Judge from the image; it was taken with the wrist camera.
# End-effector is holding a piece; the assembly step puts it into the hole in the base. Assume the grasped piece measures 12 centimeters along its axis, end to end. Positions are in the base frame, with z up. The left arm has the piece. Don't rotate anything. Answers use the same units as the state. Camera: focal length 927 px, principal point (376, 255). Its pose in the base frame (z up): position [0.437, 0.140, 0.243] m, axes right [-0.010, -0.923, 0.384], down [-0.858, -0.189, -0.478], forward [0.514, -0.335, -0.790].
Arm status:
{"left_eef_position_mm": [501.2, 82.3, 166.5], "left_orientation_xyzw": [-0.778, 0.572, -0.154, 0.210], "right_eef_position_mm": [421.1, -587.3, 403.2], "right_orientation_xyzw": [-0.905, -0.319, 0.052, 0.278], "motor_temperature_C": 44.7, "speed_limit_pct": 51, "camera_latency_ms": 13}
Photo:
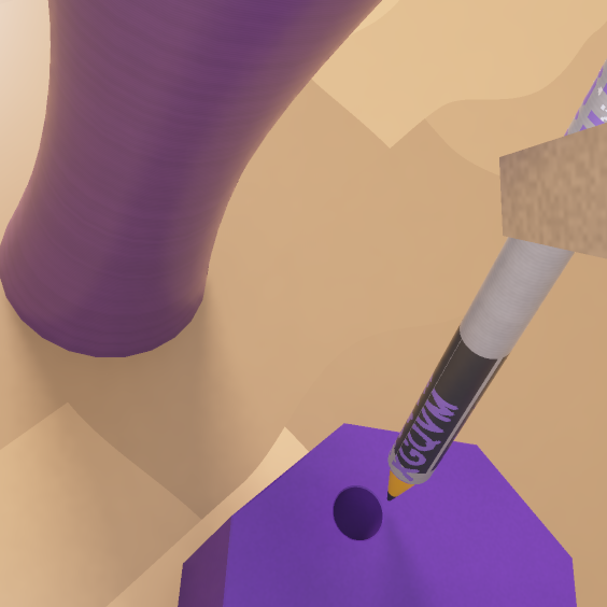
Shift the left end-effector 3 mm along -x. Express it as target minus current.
[-3.0, 0.0, 0.0]
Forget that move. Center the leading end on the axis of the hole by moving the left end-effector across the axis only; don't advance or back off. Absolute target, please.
[498.7, 87.5, 166.5]
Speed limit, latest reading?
51%
